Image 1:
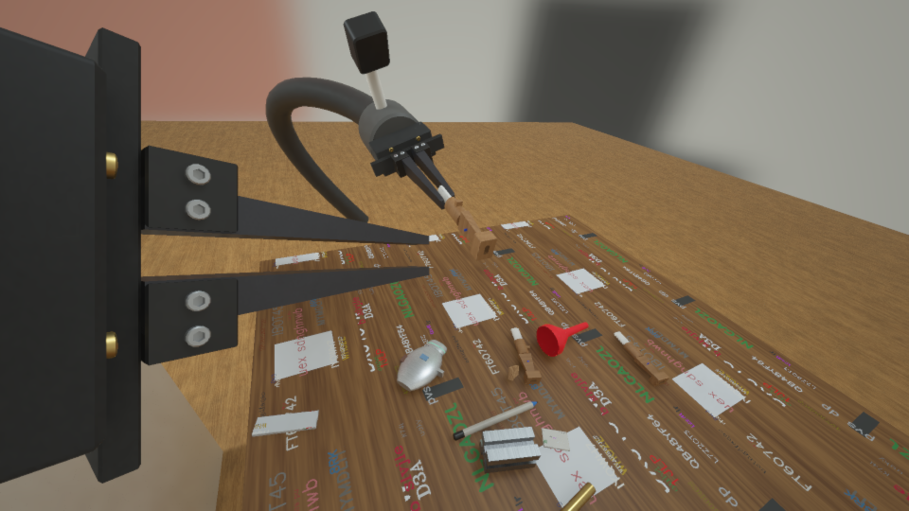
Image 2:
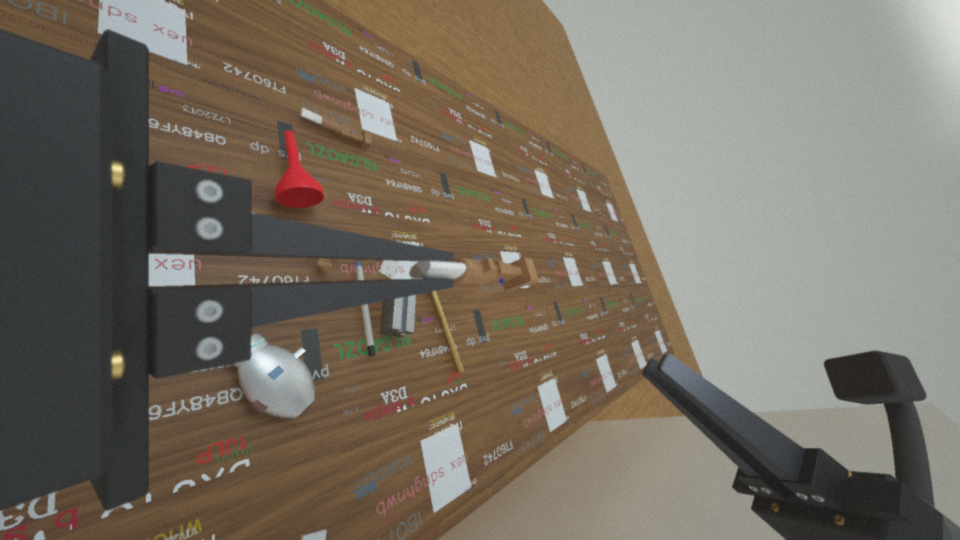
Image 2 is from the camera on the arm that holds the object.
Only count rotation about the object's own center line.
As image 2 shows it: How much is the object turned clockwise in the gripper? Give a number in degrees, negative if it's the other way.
-19.8
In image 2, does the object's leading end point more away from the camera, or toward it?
Away
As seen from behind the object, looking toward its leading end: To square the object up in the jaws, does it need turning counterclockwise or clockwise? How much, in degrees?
Clockwise, 19.8°
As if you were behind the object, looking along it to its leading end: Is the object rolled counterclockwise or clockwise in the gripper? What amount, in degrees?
Counterclockwise, 19.8°
